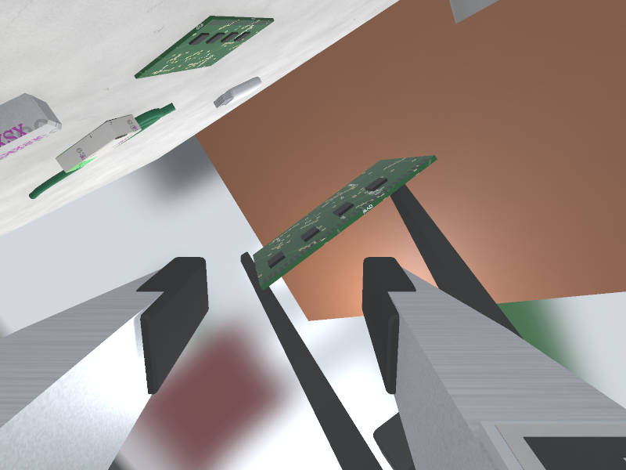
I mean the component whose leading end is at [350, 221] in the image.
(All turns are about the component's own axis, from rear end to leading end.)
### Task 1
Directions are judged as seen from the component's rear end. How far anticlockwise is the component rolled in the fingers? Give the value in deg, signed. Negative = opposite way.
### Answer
-6
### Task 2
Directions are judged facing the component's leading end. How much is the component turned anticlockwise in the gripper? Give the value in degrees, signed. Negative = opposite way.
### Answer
6
